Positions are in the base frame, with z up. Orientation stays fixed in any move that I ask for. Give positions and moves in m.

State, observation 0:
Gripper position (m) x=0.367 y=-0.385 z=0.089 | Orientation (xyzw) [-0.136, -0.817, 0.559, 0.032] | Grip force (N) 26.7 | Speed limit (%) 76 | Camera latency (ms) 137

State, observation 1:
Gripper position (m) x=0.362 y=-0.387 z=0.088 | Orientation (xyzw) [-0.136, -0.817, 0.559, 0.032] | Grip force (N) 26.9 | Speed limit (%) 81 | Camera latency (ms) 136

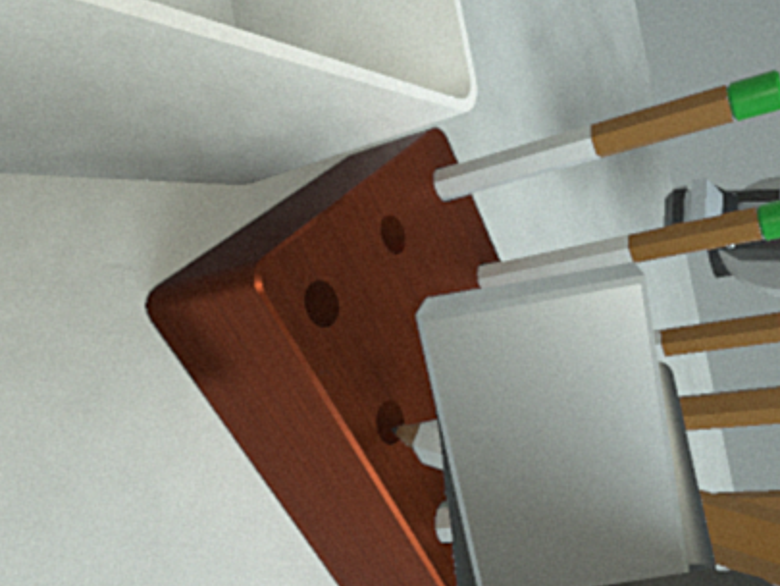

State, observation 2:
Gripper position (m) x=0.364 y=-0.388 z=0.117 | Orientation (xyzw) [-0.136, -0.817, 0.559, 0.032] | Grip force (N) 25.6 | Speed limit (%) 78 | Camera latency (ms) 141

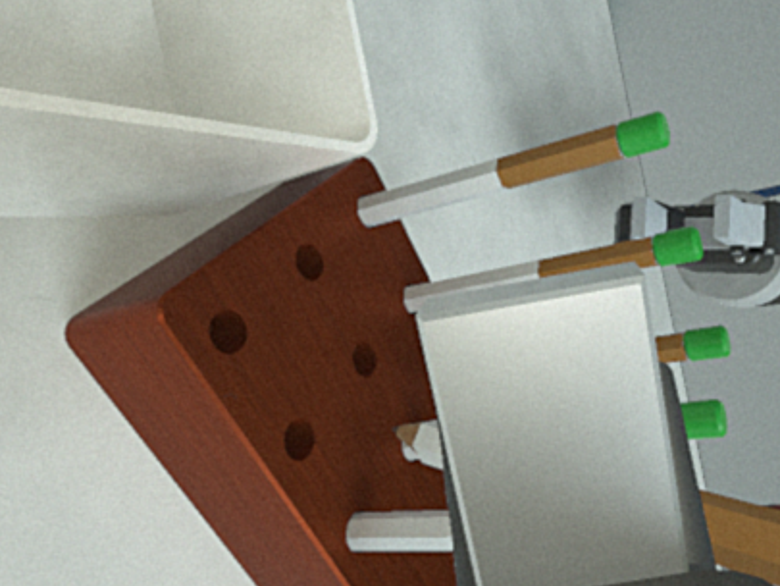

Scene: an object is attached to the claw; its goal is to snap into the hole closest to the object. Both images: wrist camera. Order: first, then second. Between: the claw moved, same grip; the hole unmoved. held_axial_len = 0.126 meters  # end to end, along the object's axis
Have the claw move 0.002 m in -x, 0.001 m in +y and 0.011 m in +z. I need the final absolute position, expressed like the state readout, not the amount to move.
x=0.362 y=-0.387 z=0.128
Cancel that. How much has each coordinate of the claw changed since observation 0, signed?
x=-0.003 y=-0.003 z=0.028
